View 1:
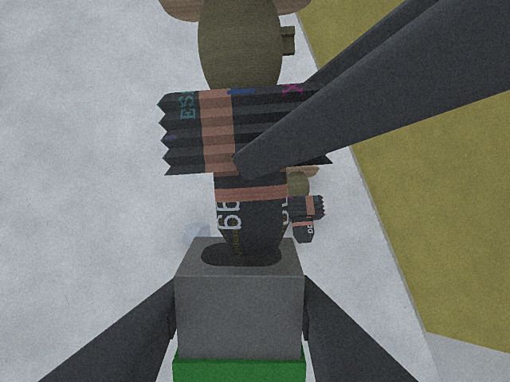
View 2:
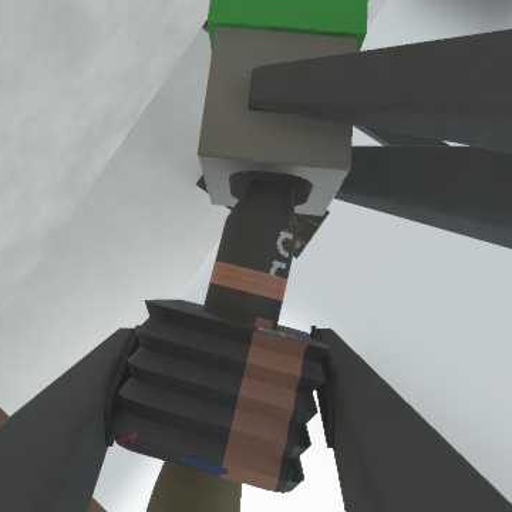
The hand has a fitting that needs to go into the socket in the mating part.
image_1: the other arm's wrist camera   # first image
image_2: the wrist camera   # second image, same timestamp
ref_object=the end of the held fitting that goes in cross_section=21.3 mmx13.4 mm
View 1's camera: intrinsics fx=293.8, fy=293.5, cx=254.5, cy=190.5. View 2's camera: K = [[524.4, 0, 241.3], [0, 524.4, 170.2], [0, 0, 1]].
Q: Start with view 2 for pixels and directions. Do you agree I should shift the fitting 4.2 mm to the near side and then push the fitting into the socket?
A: No. That move goes the wrong way. Tilt the fitting's back end 8 degrees right and 5 degrees to the near side, pivoting on its leading end. Shift the fitting 4.2 mm to the far side. Then guide it straight in.
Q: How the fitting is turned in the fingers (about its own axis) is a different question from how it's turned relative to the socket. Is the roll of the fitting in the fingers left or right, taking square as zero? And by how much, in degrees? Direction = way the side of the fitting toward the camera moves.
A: Left, 1 degree
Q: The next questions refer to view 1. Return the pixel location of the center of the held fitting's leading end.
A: (255, 250)
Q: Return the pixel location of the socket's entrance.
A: (241, 253)
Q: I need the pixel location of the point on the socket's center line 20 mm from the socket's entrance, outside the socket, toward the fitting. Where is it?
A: (241, 190)
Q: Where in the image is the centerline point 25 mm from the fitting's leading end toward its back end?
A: (249, 168)
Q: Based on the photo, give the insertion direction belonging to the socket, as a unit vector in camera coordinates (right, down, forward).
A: [-0.01, 0.97, 0.24]
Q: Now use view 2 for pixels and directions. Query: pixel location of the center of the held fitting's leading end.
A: (271, 189)
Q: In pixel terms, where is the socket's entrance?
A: (269, 190)
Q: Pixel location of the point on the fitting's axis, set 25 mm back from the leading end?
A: (240, 318)
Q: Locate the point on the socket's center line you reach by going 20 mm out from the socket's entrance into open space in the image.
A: (260, 290)
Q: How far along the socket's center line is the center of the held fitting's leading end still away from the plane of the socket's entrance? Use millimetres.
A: 1.0 mm
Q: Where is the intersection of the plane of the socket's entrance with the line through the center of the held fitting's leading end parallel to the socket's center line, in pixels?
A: (271, 184)
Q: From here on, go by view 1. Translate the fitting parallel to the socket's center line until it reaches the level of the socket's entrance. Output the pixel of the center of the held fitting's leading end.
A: (255, 254)
